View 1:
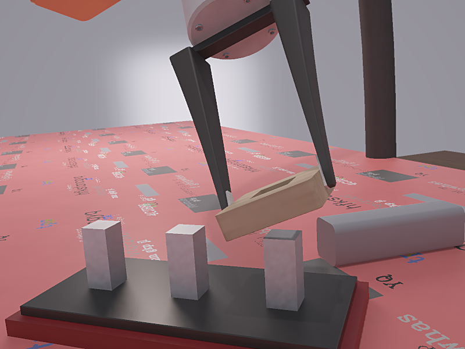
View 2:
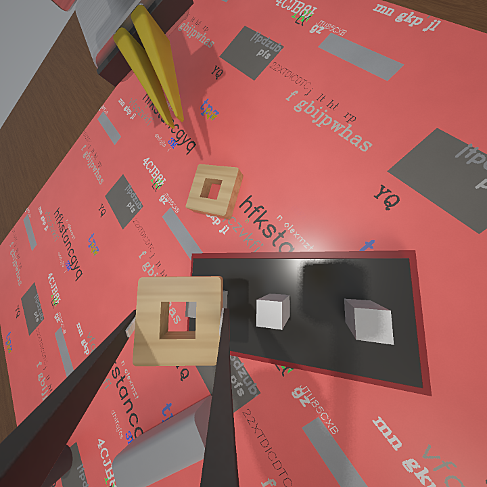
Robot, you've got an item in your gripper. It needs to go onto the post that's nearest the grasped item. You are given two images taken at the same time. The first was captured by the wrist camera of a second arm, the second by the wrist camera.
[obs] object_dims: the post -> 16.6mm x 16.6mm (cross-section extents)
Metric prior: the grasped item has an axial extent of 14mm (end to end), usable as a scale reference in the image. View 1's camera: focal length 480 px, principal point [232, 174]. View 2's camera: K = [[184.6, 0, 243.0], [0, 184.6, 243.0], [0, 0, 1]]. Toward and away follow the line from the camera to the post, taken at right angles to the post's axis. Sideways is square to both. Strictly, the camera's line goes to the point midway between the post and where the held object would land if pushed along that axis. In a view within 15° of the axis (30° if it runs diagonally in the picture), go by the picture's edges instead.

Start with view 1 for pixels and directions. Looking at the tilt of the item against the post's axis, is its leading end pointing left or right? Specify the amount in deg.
21° right
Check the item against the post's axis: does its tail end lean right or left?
Left
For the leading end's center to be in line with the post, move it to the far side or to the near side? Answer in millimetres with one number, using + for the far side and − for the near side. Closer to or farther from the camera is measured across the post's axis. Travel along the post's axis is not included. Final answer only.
-3.5
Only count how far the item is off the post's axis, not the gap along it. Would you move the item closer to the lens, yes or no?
Yes
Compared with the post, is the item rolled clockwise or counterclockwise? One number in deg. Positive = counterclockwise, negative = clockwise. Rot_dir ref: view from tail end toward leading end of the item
1
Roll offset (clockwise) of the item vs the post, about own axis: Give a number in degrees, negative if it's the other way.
-1
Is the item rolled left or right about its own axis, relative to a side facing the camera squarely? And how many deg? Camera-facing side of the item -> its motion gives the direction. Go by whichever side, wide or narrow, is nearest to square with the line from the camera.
18° left
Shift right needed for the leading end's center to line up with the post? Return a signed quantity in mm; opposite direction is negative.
-1.1
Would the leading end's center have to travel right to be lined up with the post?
No
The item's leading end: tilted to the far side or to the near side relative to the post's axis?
Near side
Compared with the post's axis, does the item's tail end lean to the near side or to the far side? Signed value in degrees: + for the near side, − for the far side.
-6
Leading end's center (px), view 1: [284, 212]
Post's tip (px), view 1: [282, 234]
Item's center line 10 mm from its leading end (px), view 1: [276, 194]
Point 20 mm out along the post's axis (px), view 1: [281, 196]
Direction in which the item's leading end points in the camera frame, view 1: [0.40, 0.92, 0.03]
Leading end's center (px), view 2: [184, 314]
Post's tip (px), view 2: [195, 306]
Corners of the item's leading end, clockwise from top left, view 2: [149, 276], [223, 276], [222, 354], [144, 355]
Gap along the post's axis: 10.9 mm
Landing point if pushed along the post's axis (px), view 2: [194, 311]
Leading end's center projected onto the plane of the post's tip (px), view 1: [284, 232]
